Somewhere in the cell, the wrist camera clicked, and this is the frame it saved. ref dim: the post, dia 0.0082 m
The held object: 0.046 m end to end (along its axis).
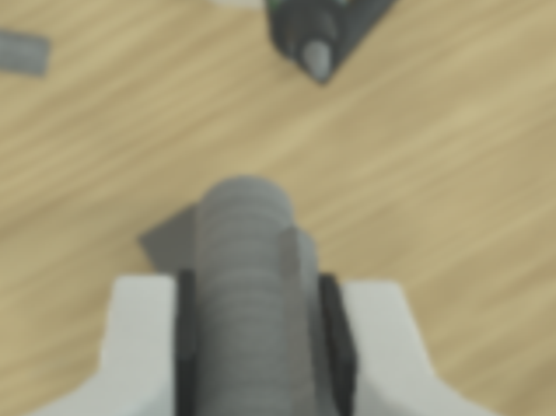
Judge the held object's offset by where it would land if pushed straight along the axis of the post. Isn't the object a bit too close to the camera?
Yes
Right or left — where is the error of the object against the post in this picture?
Left
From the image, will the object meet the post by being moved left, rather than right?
No
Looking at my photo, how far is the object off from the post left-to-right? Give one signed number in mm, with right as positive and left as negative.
-12.8 mm
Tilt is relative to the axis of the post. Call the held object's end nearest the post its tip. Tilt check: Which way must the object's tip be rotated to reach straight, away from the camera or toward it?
The tip must be rotated 7° away from the camera.
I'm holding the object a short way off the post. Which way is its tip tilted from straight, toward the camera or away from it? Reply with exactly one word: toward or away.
toward
